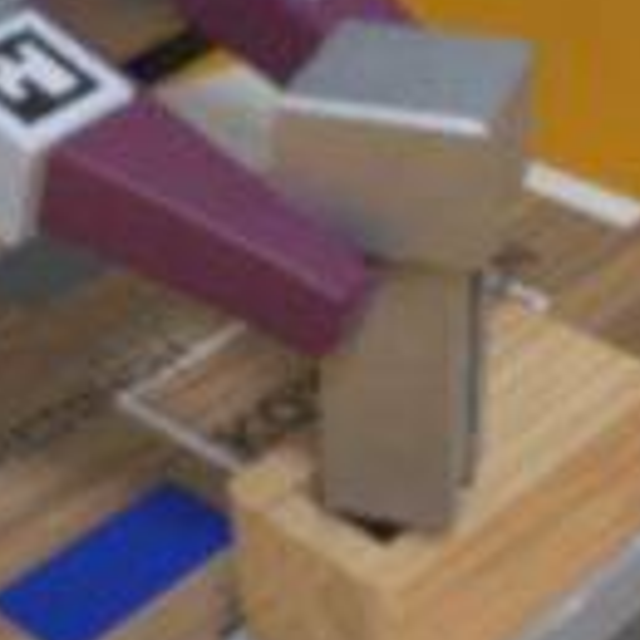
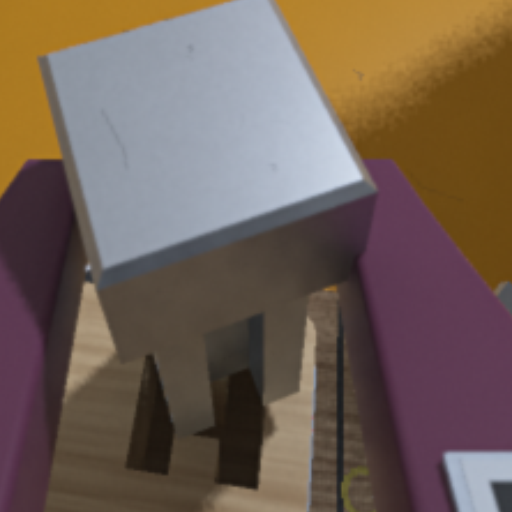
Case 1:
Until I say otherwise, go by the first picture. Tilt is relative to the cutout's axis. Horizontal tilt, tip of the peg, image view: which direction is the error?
Left
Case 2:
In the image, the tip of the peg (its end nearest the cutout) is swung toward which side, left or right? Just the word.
left
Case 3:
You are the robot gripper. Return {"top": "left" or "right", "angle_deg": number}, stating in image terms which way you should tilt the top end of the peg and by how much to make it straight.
{"top": "left", "angle_deg": 2}
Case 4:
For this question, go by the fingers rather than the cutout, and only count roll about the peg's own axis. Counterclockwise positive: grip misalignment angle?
+19°
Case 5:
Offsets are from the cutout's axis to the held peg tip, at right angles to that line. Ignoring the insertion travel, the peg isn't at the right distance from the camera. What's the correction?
Move it farther from the camera.
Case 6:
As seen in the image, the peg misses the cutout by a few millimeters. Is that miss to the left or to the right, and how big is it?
To the right, 3 mm
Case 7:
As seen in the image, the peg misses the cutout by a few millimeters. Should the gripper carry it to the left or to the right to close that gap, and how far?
To the left, 3 mm
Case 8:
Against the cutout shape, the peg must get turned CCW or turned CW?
CW
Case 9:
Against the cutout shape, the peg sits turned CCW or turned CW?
CCW
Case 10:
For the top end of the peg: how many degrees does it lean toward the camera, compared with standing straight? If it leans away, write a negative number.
-2°
